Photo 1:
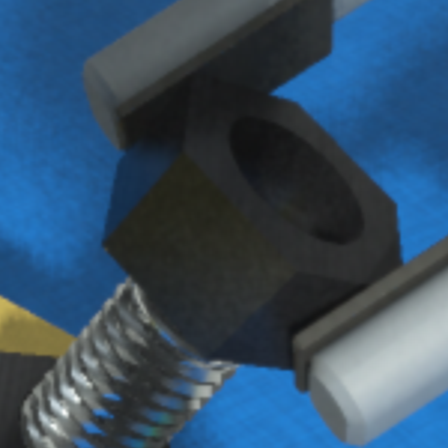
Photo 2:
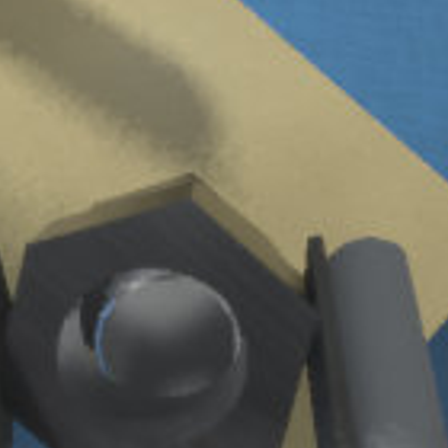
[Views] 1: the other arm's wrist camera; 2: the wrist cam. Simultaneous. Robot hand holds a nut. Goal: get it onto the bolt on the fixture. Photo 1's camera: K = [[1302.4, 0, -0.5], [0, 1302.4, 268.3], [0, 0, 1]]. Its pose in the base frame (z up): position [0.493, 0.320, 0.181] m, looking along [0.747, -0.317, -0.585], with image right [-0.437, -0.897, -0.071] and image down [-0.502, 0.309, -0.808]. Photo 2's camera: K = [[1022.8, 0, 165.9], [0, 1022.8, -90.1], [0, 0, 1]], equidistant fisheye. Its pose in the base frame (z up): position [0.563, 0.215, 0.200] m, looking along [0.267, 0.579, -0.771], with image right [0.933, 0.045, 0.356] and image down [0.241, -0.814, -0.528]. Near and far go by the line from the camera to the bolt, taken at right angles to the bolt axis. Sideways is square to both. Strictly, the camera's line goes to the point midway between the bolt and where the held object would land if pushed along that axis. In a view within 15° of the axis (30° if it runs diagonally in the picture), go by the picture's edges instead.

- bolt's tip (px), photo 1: (197, 306)
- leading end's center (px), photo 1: (211, 266)
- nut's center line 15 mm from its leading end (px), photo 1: (286, 189)
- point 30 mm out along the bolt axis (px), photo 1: (338, 149)
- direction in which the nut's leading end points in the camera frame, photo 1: [-0.51, 0.62, 0.60]
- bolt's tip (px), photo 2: (167, 344)
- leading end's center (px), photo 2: (162, 320)
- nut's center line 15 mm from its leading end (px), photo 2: (153, 354)
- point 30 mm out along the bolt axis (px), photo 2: (164, 421)
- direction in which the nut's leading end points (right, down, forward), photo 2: [0.06, 0.14, 0.99]
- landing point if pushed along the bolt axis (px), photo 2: (163, 303)
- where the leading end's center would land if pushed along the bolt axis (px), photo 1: (171, 312)

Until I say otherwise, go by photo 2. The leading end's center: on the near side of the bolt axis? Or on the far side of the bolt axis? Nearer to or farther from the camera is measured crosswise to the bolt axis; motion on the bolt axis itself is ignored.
near side

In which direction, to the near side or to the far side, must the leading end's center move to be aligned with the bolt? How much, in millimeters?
far side, 5.8 mm

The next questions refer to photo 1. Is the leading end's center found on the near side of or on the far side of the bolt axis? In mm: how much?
near side, 5.5 mm

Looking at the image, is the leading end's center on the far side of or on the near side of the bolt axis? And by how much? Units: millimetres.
near side, 5.5 mm
